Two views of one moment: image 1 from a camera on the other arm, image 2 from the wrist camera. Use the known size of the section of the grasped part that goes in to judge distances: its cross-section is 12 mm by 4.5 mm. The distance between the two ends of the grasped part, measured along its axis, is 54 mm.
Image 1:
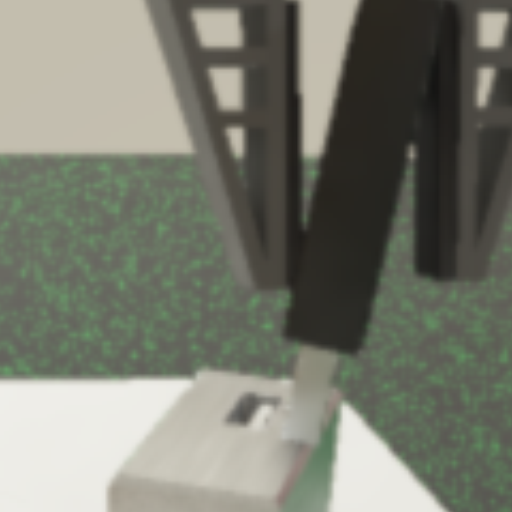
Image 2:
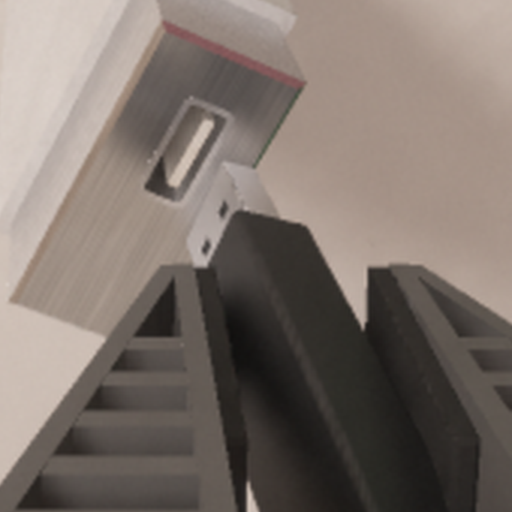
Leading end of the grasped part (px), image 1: (303, 426)
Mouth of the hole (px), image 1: (253, 410)
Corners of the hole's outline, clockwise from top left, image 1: (244, 392), (283, 398), (263, 429), (221, 423)
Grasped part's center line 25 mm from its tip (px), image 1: (349, 227)
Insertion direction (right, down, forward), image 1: [-0.11, 0.90, 0.41]
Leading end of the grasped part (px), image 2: (220, 205)
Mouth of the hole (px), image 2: (185, 154)
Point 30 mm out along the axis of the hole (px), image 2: (222, 310)
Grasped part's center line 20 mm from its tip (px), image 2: (267, 312)
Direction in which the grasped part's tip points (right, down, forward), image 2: [-0.17, -0.40, 0.90]
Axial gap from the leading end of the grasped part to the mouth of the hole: 0.4 mm
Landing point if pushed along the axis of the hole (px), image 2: (219, 203)
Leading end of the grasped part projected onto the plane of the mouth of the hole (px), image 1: (303, 429)
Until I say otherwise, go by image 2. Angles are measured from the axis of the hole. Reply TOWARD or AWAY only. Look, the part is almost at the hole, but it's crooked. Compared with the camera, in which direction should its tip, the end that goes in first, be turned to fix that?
AWAY
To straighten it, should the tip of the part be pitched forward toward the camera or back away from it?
The tip should be pitched back away from the camera.
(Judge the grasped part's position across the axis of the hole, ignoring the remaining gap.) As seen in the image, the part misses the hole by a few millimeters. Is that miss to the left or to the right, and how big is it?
To the right, 2.5 mm
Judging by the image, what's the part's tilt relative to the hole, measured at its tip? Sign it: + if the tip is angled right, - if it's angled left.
-5°
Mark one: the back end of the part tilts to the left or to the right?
right
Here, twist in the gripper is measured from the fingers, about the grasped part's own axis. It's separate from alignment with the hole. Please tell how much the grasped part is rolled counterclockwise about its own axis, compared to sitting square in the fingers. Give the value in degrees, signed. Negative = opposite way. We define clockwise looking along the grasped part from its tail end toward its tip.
-21
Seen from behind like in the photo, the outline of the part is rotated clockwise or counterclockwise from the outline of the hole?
counterclockwise
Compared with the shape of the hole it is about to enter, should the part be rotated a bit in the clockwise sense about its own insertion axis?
Yes
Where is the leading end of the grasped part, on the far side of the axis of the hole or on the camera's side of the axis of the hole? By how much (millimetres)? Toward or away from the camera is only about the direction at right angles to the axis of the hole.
7.8 mm to the far side
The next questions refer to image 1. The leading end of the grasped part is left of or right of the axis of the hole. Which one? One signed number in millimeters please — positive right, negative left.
+6.2
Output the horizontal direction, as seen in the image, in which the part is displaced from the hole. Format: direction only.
right
